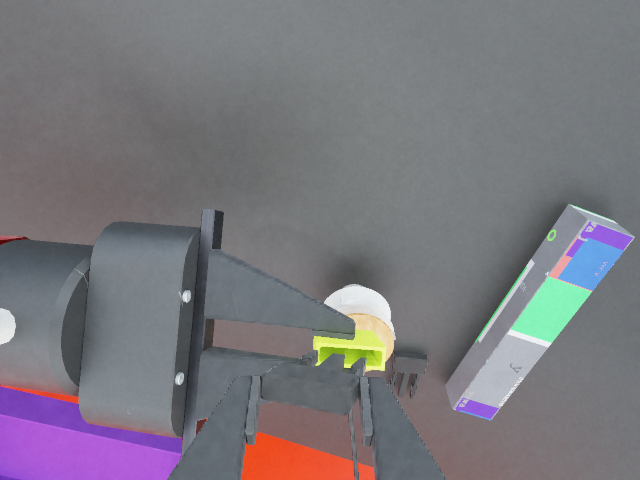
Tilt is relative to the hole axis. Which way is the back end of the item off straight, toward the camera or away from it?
Toward the camera, by 8°.

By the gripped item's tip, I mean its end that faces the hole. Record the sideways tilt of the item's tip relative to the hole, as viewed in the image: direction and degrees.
Right, 16°

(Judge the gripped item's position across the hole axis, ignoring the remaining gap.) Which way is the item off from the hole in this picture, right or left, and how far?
Left, 5 mm

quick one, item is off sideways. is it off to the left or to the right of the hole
to the left

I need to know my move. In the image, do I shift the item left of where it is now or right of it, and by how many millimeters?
Right of it, 5 mm

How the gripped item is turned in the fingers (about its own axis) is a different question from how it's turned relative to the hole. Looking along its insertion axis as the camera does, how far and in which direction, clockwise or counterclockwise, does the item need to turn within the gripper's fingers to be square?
It needs to turn 5° counterclockwise in the fingers.
